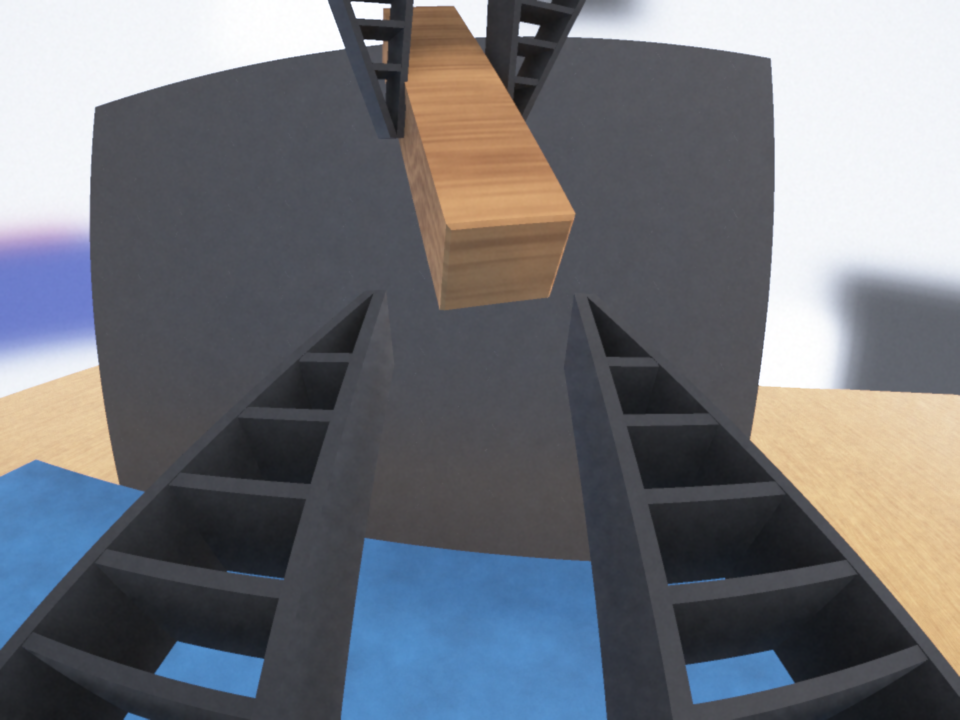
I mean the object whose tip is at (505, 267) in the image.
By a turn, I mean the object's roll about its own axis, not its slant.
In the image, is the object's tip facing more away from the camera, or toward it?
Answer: Toward
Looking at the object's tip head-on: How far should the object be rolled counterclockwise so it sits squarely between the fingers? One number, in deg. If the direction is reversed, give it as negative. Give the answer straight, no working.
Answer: -9
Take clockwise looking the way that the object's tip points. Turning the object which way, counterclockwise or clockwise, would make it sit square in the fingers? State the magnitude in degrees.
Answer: 9° counterclockwise
